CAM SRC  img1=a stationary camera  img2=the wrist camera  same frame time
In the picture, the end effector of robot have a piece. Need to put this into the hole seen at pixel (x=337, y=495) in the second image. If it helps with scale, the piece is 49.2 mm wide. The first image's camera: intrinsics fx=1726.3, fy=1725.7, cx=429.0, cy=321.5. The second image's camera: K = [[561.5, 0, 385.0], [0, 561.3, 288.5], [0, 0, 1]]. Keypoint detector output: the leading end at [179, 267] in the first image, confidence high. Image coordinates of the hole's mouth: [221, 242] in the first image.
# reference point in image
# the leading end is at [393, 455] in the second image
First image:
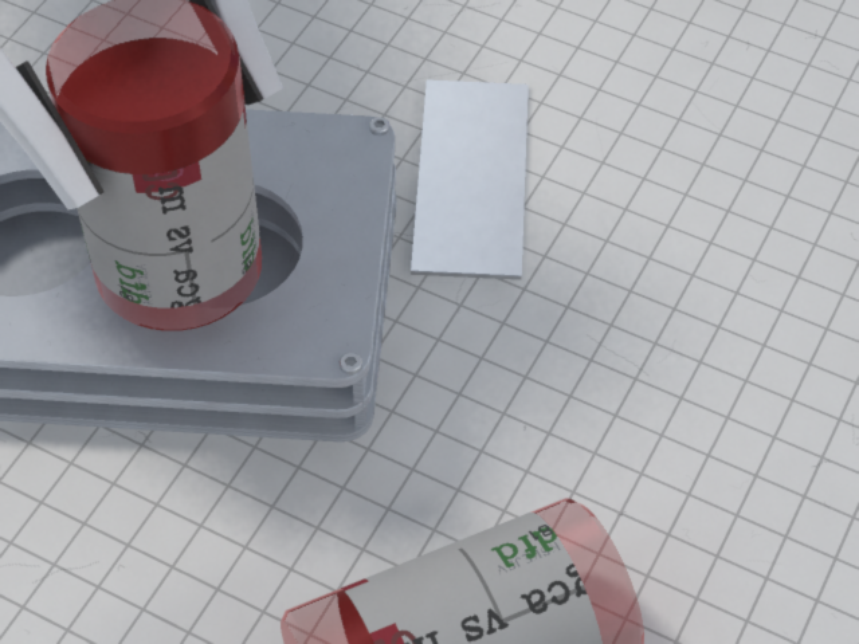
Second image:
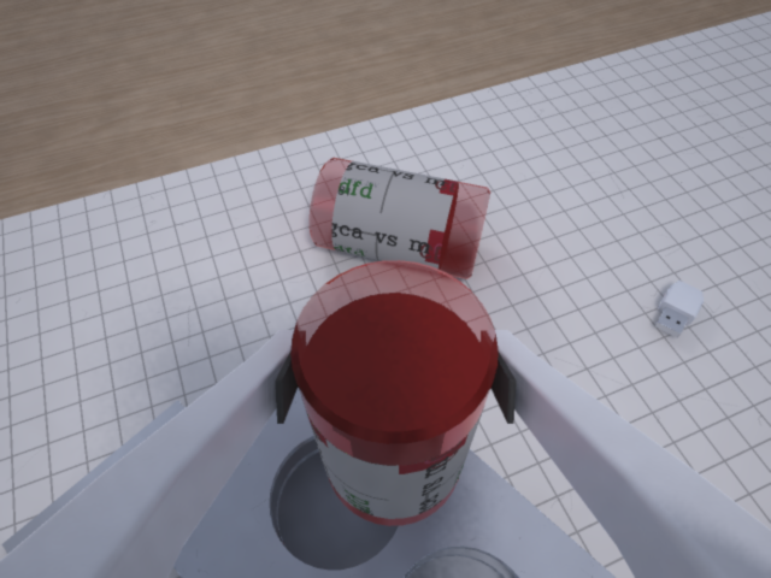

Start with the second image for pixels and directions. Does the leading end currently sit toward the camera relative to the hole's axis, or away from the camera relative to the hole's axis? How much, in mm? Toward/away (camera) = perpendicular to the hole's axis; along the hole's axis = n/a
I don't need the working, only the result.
away, 8 mm
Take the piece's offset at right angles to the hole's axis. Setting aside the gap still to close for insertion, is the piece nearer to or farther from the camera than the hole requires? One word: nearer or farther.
farther
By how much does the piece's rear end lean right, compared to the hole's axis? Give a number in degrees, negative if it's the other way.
-1
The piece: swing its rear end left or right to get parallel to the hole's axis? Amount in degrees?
right, 1°
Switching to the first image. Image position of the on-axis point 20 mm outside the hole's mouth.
[214, 200]
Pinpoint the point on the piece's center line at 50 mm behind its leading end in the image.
[158, 153]
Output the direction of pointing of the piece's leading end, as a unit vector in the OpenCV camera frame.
[-0.01, 0.59, 0.81]
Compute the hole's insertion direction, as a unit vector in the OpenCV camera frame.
[0.00, 0.59, 0.81]
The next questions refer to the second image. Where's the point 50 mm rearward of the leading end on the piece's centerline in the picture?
[393, 400]
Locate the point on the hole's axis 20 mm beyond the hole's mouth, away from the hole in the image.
[333, 480]
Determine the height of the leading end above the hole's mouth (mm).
15 mm
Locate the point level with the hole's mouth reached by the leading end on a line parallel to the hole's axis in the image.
[392, 467]
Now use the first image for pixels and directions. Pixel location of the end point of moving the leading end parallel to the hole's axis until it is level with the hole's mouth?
[184, 298]
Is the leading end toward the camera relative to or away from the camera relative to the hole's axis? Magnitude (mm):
toward, 19 mm
